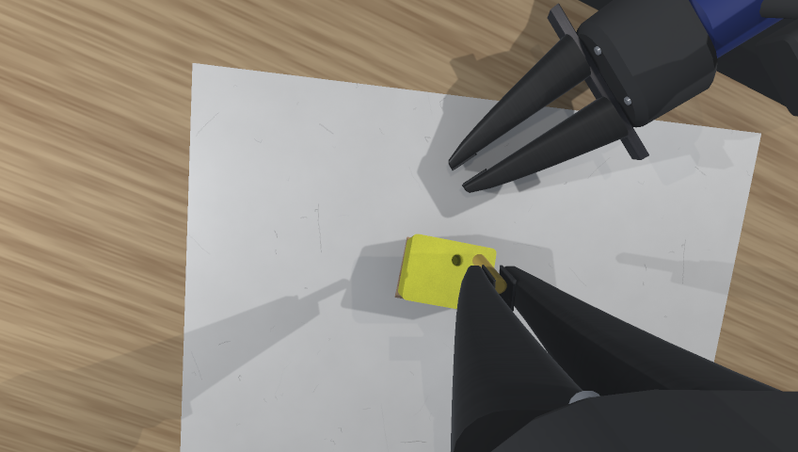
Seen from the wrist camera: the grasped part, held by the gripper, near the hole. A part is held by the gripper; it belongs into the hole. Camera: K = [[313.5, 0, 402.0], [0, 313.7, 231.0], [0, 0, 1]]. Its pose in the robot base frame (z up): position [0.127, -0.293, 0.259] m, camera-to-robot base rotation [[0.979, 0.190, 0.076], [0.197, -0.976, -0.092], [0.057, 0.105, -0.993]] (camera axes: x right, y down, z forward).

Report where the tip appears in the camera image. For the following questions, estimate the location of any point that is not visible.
(478,259)
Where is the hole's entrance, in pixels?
(457,260)
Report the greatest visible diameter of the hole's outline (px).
11 px
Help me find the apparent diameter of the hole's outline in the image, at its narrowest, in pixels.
11 px
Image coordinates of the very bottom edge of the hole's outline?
(458,266)
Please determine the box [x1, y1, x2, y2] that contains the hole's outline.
[452, 254, 463, 266]
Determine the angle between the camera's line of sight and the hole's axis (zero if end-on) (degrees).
15.6°
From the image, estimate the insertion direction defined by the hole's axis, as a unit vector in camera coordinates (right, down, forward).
[-0.10, 0.11, 0.99]
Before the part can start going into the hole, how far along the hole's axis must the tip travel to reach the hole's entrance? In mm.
Hard to tell from this far: probably 22 to 46 mm. A closer look would settle it.
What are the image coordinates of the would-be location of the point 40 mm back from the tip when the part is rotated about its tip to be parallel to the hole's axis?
(508,258)
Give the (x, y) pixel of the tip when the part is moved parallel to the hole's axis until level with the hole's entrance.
(458,260)
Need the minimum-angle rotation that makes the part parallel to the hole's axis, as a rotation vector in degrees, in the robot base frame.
[-20, 2, 0]
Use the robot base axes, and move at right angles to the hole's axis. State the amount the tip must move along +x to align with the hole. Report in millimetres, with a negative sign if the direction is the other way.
-0.6
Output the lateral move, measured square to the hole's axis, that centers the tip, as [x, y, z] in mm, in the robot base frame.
[-0.6, 0.4, -0.1]
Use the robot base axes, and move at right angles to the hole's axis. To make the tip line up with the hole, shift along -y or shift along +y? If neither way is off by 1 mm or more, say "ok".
ok
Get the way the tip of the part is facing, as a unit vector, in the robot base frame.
[0.04, 0.12, -0.99]
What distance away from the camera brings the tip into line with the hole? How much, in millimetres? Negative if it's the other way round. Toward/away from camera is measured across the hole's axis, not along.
-0.5
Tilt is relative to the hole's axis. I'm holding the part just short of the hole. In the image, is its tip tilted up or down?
Up
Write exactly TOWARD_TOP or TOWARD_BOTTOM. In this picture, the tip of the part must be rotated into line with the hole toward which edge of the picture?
TOWARD_BOTTOM
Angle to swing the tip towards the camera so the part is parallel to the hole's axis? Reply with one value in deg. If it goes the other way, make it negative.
7.1
